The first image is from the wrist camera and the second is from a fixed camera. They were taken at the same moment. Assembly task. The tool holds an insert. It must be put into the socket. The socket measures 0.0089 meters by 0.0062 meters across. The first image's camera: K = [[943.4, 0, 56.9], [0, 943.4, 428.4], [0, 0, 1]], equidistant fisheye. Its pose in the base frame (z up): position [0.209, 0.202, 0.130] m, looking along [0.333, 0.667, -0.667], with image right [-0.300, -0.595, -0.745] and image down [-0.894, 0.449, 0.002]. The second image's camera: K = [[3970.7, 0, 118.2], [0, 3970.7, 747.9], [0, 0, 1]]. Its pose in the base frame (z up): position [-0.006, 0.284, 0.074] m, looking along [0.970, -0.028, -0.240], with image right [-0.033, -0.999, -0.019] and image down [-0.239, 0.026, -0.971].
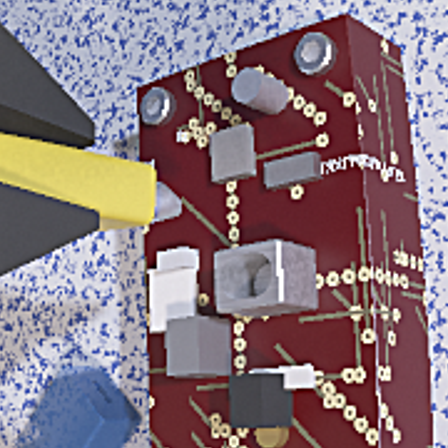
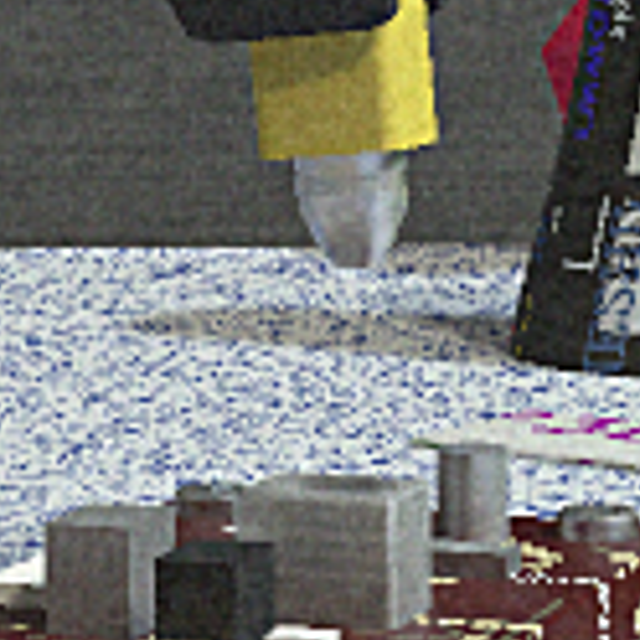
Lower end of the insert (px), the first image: [172, 207]
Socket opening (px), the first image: [245, 276]
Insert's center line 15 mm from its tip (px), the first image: [79, 190]
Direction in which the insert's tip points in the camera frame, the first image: [0.80, -0.01, 0.59]
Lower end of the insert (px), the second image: [359, 266]
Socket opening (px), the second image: [334, 484]
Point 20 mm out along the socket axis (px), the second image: [332, 191]
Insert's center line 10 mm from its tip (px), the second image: [345, 121]
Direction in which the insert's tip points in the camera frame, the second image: [0.11, 0.97, 0.20]
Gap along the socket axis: 14.1 mm
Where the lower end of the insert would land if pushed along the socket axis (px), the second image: [360, 466]
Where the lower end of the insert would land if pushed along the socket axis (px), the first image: [238, 225]

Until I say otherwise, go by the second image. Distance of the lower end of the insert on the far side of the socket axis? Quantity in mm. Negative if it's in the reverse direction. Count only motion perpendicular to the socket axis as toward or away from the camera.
7.2

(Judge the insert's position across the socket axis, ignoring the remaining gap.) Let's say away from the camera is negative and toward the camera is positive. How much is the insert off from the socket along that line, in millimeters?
-7.2 mm

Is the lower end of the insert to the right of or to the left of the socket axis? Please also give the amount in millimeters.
1.8 mm right

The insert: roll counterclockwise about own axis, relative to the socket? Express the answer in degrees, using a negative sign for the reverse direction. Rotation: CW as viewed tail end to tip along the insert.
-6

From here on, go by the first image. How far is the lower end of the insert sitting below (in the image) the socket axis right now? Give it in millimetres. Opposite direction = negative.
-6.7

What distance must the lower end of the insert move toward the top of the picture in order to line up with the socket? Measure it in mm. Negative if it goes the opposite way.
-6.7
